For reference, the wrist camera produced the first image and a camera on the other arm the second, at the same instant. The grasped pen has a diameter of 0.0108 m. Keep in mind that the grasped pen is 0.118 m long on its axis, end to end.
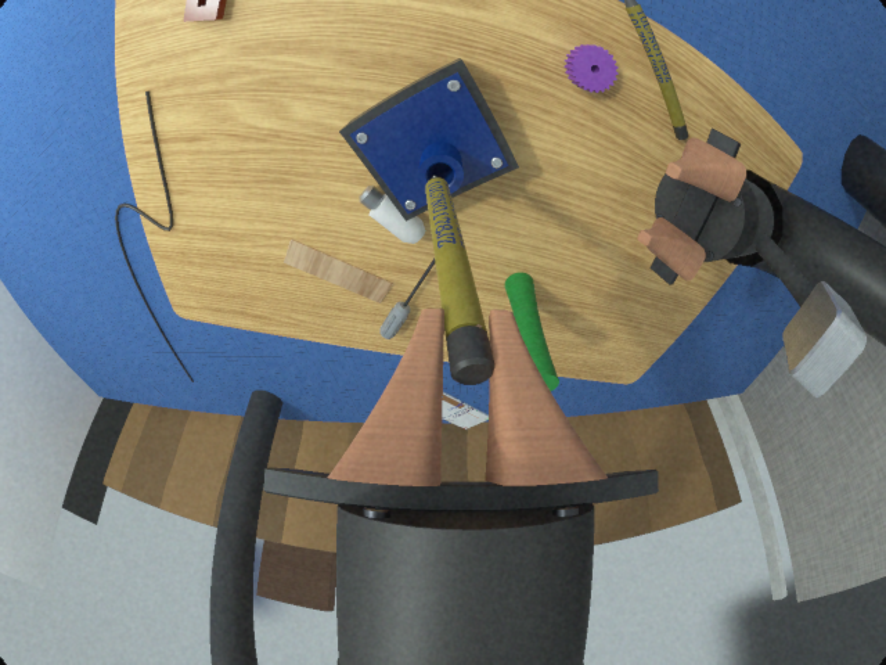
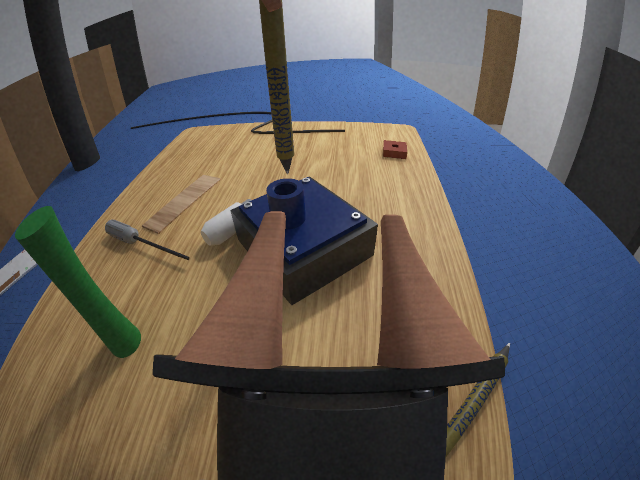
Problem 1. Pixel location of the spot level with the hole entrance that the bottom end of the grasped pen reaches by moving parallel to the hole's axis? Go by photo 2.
[288, 185]
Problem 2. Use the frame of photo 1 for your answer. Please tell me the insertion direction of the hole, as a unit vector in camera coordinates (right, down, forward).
[0.00, -0.74, 0.67]
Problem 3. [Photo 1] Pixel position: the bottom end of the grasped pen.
[434, 176]
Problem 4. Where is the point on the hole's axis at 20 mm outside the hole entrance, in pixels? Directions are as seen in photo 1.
[440, 190]
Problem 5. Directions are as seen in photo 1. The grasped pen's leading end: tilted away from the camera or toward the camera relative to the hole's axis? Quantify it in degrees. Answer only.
0°
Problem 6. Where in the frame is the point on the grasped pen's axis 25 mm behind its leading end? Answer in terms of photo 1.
[439, 197]
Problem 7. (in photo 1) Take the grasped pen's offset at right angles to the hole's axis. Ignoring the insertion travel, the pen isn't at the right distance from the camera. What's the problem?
It's too close to the camera.
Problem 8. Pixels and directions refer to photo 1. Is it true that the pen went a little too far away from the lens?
No
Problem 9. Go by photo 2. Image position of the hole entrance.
[284, 188]
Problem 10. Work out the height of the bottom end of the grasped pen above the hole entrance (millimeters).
8.5 mm
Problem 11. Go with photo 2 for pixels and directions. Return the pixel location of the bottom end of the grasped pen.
[287, 173]
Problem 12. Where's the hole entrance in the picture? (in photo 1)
[440, 175]
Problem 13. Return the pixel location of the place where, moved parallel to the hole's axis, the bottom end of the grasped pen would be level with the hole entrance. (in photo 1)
[435, 171]
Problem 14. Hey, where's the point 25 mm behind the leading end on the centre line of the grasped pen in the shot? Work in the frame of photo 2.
[283, 139]
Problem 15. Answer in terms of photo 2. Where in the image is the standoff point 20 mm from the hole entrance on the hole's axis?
[281, 160]
